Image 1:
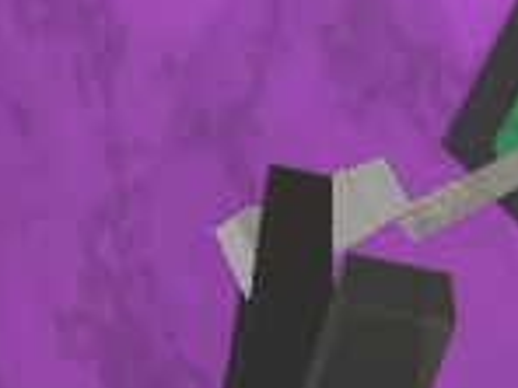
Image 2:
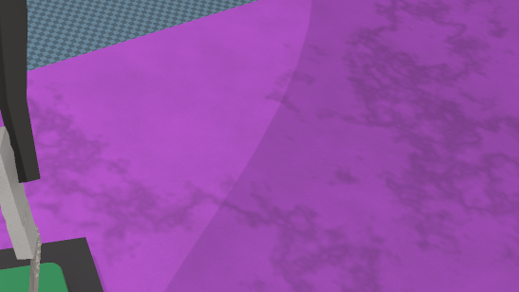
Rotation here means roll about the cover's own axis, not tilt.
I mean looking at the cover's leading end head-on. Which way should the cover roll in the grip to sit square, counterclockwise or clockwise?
Clockwise

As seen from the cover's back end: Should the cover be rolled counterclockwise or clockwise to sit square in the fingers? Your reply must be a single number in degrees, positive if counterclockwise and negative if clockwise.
29
